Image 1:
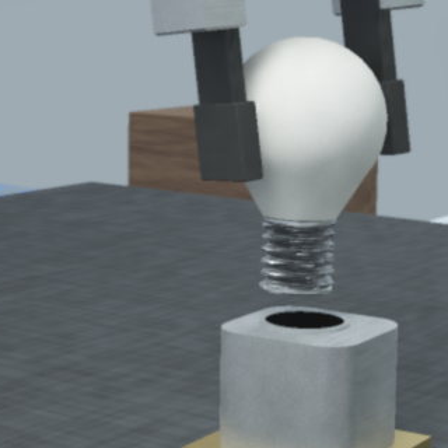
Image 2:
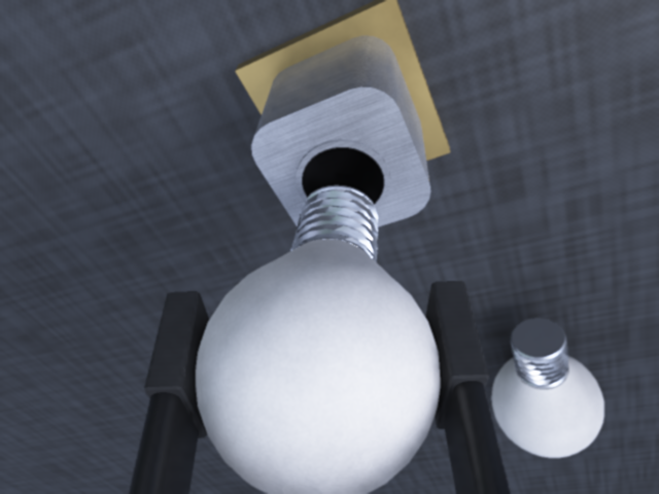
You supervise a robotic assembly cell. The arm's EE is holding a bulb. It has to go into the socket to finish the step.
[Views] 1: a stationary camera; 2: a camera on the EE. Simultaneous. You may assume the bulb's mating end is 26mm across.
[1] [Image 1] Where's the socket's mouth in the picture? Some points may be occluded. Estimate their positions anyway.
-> (304, 319)
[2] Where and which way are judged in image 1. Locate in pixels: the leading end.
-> (296, 289)
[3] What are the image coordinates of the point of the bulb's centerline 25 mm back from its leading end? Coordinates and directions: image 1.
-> (299, 218)
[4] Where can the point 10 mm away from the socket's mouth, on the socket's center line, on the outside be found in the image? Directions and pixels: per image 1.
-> (305, 291)
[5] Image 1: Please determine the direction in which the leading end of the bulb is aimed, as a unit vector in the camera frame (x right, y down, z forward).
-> [-0.04, 1.00, 0.09]
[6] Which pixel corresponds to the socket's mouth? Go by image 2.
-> (342, 183)
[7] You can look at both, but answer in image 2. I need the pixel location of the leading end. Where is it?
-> (339, 216)
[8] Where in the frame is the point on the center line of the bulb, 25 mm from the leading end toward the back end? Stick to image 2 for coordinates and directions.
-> (332, 270)
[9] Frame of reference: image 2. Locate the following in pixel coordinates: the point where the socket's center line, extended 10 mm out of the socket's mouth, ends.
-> (341, 201)
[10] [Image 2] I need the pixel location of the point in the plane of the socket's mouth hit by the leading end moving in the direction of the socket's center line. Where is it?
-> (340, 198)
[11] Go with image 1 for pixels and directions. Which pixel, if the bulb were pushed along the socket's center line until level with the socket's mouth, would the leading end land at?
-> (295, 316)
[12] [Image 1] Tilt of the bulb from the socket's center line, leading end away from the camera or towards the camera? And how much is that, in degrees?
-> 2° towards
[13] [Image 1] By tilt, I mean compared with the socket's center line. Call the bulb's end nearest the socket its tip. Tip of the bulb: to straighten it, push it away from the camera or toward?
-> Away
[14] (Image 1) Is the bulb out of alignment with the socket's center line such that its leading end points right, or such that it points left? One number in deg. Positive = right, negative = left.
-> -1
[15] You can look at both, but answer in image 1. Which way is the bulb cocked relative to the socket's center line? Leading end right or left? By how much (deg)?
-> 1° left
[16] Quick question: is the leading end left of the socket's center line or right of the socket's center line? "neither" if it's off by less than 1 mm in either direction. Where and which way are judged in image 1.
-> left
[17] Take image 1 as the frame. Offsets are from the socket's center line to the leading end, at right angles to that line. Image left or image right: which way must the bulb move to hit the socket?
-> Image right
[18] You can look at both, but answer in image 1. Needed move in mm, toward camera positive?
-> 5.5 mm
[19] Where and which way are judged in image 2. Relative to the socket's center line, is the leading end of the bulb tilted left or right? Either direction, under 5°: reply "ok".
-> ok
